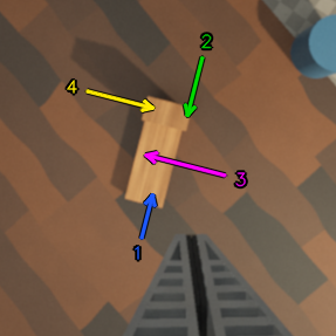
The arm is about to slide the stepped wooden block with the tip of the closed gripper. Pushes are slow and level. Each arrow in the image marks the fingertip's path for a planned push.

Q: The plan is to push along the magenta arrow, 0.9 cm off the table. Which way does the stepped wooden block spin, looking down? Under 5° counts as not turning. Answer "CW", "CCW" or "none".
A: CW
